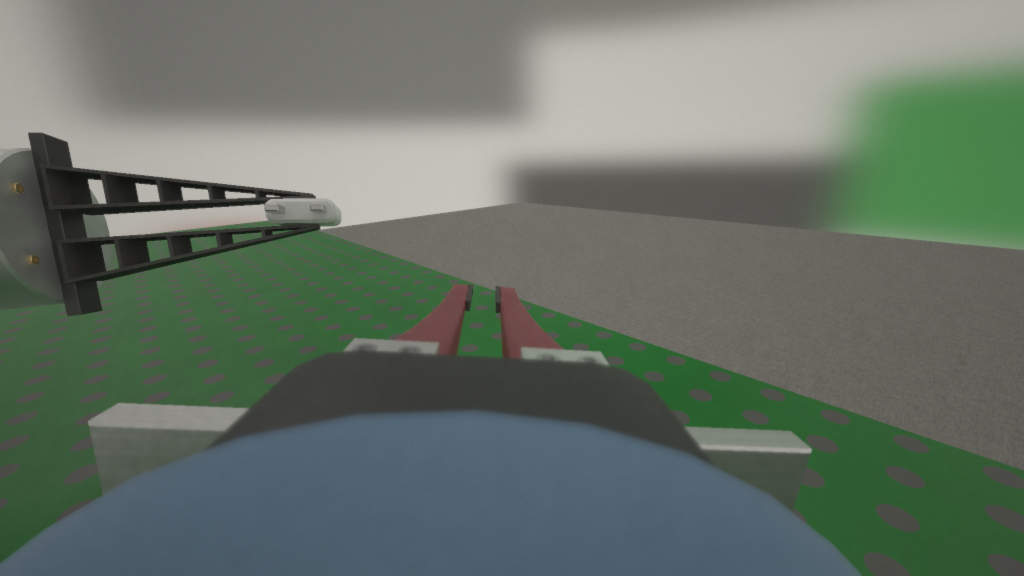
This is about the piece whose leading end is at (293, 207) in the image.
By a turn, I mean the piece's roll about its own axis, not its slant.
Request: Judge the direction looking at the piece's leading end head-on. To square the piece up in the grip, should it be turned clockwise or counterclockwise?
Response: counterclockwise
